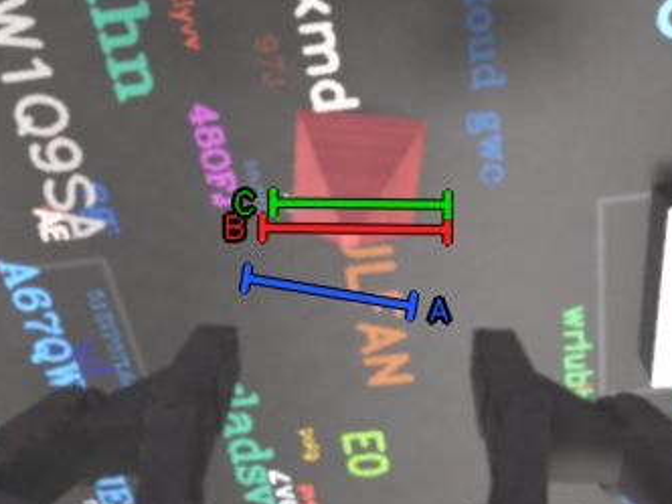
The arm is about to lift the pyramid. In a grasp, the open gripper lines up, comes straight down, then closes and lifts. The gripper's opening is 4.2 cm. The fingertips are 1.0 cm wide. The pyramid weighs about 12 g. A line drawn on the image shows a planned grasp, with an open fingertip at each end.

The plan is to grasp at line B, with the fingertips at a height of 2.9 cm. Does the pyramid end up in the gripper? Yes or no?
Yes
